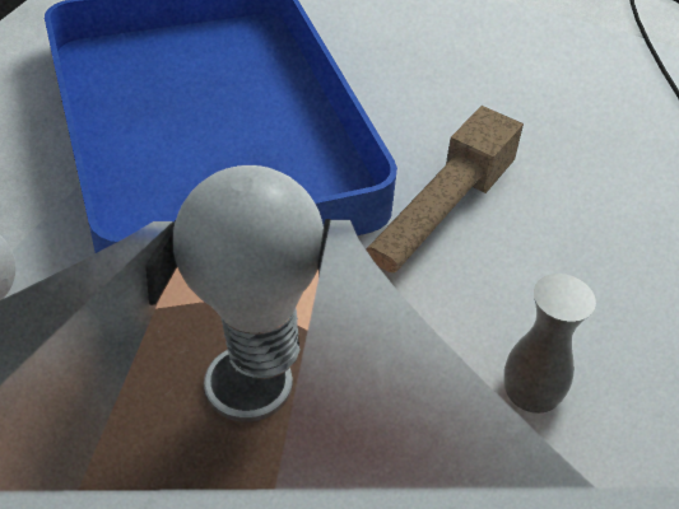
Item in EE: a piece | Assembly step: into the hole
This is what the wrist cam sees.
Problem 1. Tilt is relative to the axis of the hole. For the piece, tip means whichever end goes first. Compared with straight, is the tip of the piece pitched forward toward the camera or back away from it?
The tip is pitched forward toward the camera.
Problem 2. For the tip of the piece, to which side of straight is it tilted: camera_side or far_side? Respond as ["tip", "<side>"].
["tip", "camera_side"]
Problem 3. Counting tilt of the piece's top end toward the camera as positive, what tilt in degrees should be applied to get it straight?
3°
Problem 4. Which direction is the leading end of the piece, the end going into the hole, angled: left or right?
right
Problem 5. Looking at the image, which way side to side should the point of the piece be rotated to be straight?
Left
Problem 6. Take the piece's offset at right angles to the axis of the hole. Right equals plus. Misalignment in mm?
4 mm
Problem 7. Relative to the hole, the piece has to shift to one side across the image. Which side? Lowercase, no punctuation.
left
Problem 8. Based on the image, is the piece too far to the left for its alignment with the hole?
No
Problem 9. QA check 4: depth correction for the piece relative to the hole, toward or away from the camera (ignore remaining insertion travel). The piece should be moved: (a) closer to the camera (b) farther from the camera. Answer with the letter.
b
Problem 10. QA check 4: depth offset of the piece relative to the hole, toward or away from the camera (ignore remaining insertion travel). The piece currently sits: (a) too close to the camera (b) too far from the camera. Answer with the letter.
a
